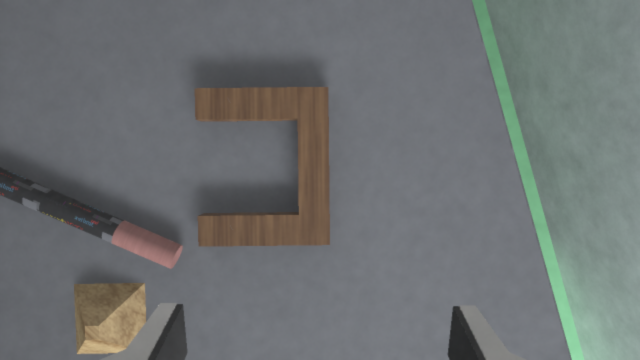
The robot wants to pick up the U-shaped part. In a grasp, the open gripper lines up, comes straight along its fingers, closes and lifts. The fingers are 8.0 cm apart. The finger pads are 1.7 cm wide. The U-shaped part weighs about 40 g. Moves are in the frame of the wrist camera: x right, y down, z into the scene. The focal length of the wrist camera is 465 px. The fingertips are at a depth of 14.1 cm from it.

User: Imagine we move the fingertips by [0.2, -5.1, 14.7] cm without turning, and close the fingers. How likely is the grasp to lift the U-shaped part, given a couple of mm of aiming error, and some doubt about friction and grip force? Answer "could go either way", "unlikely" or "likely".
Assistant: could go either way

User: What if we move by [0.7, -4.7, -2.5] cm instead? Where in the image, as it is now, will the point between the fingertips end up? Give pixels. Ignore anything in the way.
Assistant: [345, 174]

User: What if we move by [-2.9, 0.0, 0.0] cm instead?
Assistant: [223, 329]

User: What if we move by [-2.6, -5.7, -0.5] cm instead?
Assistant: [230, 138]

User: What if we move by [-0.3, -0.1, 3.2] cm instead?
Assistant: [311, 297]
